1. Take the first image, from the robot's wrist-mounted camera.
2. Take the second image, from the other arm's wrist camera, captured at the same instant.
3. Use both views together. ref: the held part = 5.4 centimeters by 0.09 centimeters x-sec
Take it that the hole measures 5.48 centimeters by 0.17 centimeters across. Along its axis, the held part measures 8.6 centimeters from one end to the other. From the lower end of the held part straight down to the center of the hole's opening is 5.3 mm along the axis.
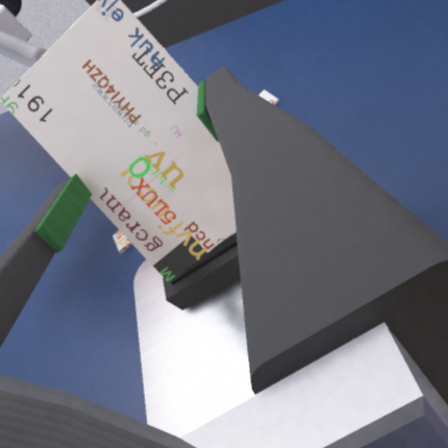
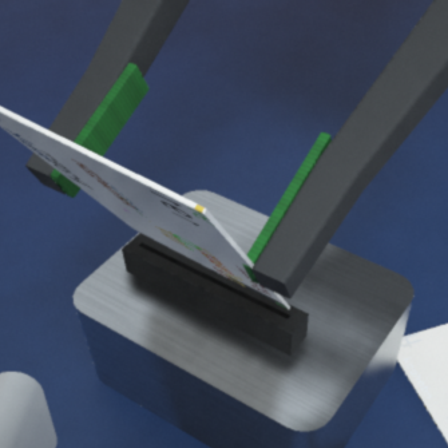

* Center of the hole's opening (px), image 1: x=234, y=244
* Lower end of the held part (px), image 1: x=226, y=237
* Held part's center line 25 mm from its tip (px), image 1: x=177, y=182
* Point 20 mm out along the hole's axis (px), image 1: x=202, y=217
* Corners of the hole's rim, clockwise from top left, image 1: x=172, y=280, x=299, y=202, x=301, y=205, x=173, y=284
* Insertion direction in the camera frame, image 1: [0.55, 0.60, 0.58]
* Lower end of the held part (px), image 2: x=209, y=267
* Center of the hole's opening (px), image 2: x=211, y=279
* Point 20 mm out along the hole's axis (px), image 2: x=207, y=228
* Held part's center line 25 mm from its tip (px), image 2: x=183, y=243
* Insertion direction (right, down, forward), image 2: [-0.01, 0.64, 0.77]
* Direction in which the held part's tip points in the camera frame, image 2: [0.19, 0.16, 0.97]
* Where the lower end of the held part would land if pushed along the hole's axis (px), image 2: x=210, y=279
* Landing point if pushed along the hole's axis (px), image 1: x=234, y=244
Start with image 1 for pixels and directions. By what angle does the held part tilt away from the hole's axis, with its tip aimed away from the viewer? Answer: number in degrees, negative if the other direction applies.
-31.9
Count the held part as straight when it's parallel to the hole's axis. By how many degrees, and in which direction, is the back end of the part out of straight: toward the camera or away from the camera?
31.9°, away from the camera
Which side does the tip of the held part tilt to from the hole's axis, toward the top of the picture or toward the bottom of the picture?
Down
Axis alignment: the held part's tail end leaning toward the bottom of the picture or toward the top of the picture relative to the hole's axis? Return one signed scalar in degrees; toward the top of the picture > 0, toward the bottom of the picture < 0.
7.3
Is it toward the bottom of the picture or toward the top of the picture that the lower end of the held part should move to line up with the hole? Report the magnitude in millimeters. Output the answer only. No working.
0.1 mm down
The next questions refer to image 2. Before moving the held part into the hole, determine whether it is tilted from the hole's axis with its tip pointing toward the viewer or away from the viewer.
Away
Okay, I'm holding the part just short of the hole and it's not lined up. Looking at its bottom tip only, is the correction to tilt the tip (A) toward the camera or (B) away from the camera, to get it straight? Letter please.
A
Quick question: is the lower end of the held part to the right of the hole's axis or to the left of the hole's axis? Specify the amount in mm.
0.1 mm left
